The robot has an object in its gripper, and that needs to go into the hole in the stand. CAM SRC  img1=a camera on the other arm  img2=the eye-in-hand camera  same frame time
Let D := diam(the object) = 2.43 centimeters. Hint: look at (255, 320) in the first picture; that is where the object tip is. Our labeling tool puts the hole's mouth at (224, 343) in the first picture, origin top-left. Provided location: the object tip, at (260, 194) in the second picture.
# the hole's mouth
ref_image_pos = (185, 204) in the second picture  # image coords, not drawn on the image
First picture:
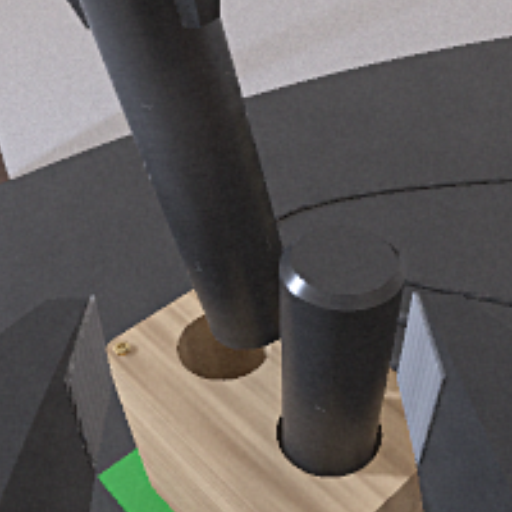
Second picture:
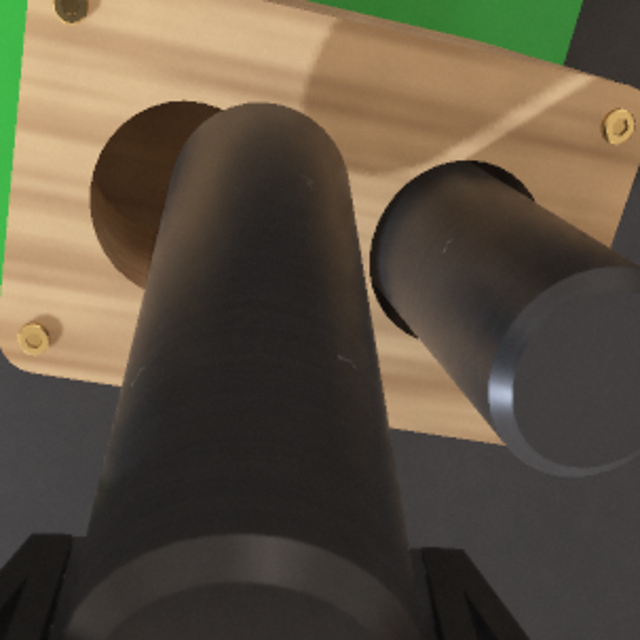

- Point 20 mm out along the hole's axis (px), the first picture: (218, 293)
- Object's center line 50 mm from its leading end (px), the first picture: (204, 167)
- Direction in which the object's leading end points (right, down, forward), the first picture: [0.22, 0.62, 0.75]
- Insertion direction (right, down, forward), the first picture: [0.05, 0.64, 0.76]
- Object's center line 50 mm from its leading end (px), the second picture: (254, 349)
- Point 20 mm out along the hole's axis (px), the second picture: (196, 235)
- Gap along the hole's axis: 1.2 cm
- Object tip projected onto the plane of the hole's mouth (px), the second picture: (249, 177)
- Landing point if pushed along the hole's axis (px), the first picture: (257, 350)
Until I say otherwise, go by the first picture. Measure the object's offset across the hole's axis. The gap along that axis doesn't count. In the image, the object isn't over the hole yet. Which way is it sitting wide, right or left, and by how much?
Right, 9 mm
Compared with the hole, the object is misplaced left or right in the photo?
Right
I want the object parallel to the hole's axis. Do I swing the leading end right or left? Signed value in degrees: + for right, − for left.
-10.3
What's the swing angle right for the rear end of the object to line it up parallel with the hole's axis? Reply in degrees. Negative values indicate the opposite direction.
+10.3
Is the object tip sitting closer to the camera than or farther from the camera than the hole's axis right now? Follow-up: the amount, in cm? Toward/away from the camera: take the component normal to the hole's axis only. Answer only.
Closer, 0.4 cm
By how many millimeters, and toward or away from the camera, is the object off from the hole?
4 mm toward the camera.
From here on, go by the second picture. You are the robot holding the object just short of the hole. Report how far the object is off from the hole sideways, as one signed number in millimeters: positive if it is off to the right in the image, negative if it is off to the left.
+9 mm
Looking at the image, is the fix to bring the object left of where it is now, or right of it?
The fix is to bring it left.
